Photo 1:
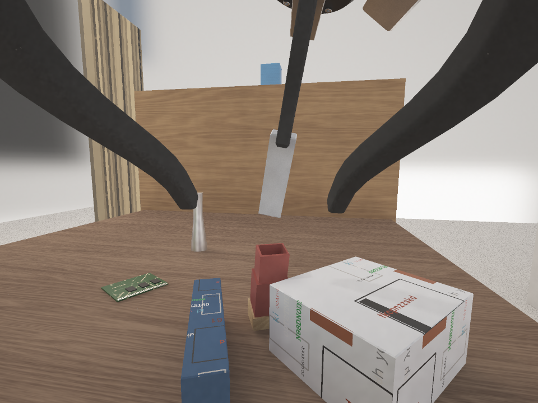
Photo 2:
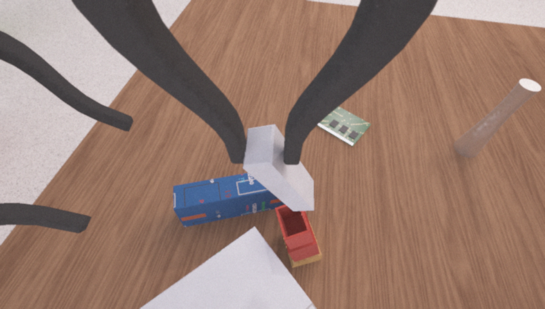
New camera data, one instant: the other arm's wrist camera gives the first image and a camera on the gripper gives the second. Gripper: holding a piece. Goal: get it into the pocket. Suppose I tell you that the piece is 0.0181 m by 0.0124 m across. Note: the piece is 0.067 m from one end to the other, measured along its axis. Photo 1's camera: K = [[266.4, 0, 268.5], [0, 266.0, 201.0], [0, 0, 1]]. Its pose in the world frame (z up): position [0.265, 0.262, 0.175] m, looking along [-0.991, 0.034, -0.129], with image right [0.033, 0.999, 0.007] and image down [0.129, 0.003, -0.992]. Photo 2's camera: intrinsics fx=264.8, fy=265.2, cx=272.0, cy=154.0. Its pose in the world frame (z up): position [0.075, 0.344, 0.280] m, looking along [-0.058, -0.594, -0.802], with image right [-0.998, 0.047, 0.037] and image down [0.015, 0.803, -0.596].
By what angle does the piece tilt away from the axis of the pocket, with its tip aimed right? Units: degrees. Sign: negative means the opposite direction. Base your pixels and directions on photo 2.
10.9
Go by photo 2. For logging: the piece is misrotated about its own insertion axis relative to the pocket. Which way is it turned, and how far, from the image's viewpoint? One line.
clockwise 20.7 degrees
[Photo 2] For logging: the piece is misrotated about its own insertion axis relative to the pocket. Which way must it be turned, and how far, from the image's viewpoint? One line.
counterclockwise 20.7 degrees
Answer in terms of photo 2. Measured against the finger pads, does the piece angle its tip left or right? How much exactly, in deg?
Right, 20.9°
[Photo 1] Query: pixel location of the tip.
(270, 212)
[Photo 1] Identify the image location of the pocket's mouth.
(272, 249)
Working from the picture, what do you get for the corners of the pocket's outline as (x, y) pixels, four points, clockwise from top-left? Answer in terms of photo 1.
(258, 245), (281, 243), (287, 253), (261, 255)
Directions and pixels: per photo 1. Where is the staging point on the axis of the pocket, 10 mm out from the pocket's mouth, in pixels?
(273, 238)
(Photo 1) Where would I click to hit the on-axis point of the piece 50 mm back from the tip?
(280, 156)
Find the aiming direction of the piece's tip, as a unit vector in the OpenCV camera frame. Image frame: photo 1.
[-0.14, 0.84, 0.52]
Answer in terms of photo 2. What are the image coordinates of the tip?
(304, 196)
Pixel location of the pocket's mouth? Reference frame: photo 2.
(292, 219)
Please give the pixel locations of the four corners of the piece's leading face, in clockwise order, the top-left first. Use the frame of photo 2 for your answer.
(296, 184), (312, 182), (312, 209), (295, 209)
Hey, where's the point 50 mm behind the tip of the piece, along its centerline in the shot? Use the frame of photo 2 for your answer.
(273, 162)
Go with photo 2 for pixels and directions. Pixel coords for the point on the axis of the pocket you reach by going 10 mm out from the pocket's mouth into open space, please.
(289, 214)
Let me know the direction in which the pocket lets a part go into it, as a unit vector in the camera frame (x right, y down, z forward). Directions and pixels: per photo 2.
[0.20, 0.53, 0.82]
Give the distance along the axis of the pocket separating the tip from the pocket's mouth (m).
0.0280 m
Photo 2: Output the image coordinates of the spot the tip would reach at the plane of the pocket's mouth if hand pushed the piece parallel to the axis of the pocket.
(308, 212)
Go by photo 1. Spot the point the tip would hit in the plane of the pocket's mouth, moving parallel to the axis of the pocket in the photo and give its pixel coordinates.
(268, 241)
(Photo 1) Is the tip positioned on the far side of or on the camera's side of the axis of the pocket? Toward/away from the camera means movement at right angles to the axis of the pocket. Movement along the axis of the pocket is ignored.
Far side
